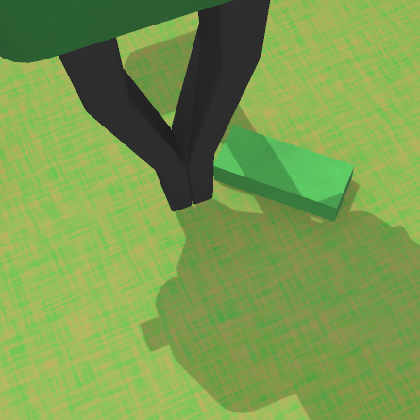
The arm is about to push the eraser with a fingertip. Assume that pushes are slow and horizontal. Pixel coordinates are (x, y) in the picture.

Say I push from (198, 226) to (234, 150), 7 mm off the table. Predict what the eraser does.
It slides, and turns clockwise by about 35° (seen from above).
